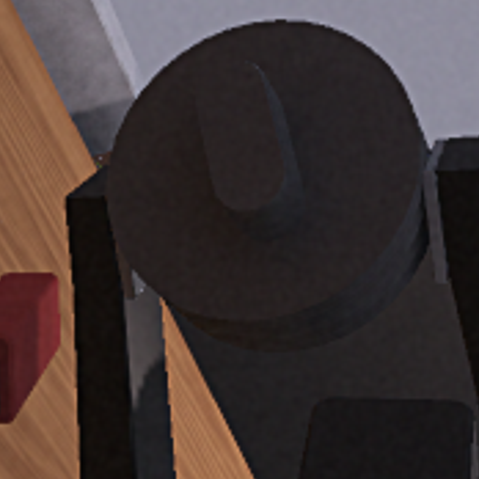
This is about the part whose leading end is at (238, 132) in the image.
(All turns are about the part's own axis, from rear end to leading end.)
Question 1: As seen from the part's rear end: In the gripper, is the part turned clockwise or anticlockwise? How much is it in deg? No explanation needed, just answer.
Clockwise, 15°
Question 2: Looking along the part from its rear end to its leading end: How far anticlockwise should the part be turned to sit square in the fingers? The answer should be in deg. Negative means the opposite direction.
+15
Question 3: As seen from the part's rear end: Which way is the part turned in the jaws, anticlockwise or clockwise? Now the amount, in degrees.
Clockwise, 15°
